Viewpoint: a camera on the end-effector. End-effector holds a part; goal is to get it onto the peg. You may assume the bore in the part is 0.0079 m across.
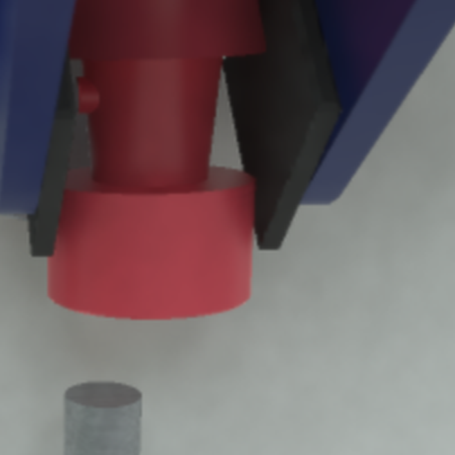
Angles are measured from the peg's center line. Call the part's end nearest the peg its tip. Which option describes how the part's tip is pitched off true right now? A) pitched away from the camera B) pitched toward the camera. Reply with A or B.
B
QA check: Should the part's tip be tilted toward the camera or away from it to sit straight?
The tip should be tilted 2° away from the camera.
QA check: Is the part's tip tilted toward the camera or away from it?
The tip is tilted 2° toward the camera.
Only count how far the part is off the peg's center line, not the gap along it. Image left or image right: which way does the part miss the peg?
Image right
